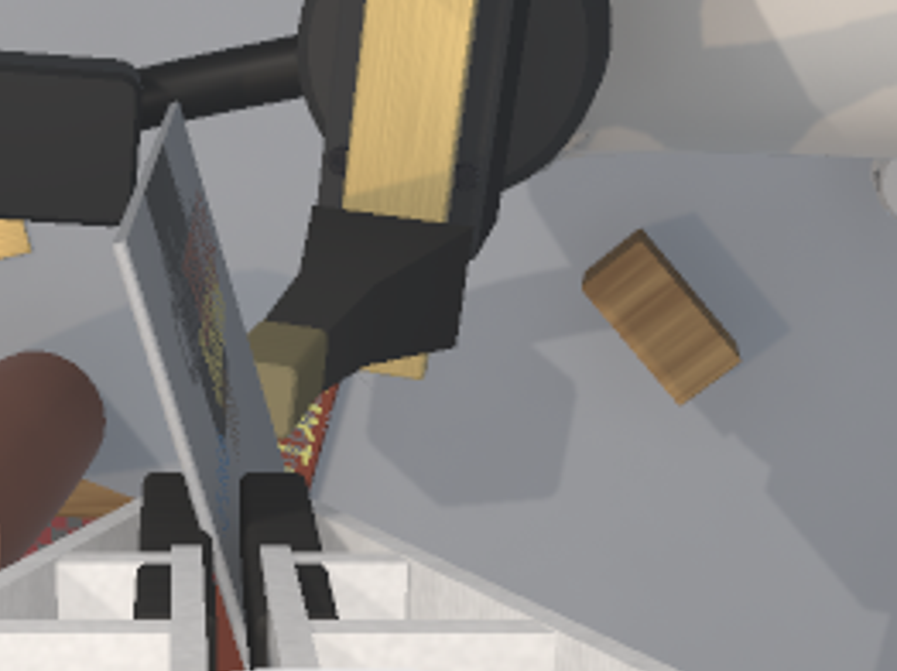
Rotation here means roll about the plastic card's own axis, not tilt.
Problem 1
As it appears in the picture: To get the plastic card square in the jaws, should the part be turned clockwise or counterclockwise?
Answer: Clockwise

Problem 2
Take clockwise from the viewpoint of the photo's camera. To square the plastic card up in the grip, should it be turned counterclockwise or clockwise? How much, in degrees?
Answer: Clockwise, 17°
